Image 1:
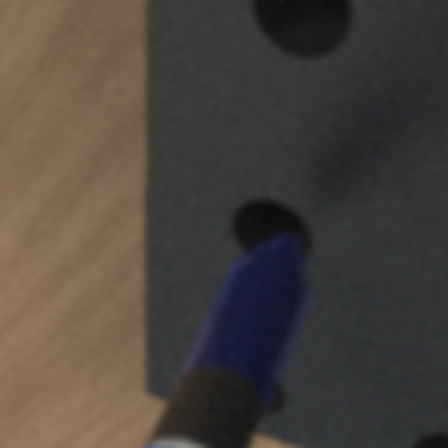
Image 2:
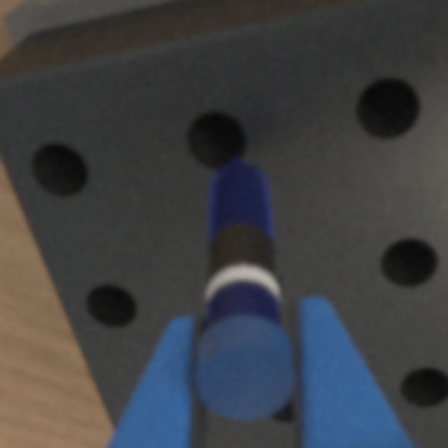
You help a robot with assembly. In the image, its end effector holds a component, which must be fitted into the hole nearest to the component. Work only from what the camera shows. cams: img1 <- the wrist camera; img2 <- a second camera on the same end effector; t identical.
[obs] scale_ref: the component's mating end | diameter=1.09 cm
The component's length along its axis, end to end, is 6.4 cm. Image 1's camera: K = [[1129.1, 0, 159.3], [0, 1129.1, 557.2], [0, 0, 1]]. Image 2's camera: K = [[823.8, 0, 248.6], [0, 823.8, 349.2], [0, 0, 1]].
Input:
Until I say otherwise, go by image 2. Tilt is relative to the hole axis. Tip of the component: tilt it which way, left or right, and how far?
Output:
8° to the right
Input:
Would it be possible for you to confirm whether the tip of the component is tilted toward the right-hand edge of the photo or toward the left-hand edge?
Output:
It is tilted toward the left-hand edge.
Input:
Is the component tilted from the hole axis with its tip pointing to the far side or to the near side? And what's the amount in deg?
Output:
1 degree to the near side
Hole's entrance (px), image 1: (272, 234)
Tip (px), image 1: (289, 242)
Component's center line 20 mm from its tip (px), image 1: (247, 337)
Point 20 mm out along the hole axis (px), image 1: (216, 334)
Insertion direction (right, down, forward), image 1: [0.41, -0.78, 0.47]
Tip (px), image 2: (238, 164)
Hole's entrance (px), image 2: (216, 141)
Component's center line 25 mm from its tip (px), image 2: (240, 231)
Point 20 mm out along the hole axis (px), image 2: (200, 183)
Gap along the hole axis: 5 mm
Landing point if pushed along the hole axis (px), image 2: (241, 155)
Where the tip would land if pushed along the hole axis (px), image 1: (301, 220)
